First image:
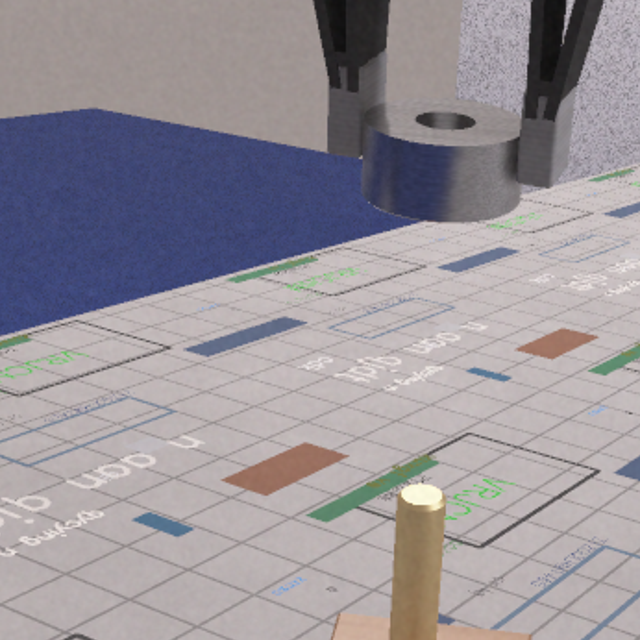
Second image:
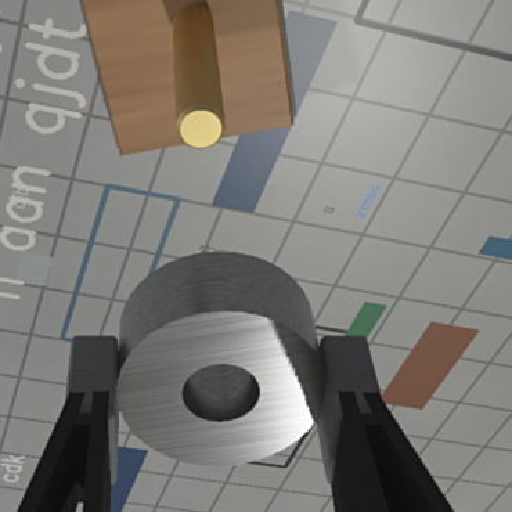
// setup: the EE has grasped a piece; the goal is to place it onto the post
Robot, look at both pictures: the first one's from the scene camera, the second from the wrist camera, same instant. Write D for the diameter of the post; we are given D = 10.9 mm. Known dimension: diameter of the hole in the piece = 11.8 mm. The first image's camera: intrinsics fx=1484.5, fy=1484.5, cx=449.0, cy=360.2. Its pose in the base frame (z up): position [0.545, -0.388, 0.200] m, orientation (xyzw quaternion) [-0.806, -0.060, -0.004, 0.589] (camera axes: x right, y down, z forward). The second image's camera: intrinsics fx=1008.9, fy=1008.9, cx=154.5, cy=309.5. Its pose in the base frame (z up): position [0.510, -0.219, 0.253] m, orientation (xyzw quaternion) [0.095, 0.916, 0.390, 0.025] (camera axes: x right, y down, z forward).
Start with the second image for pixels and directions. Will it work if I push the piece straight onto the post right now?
Yes. It's lined up and straight, so guide it straight on.
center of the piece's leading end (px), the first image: (440, 195)
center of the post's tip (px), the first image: (422, 494)
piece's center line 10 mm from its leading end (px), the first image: (443, 146)
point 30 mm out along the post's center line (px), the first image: (429, 371)
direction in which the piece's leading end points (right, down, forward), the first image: [-0.06, 0.90, 0.44]
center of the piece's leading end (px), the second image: (216, 329)
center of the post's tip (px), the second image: (200, 129)
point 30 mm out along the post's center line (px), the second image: (206, 202)
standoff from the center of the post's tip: 69.2 mm
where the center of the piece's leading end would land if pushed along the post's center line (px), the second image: (200, 128)
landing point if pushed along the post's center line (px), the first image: (421, 494)
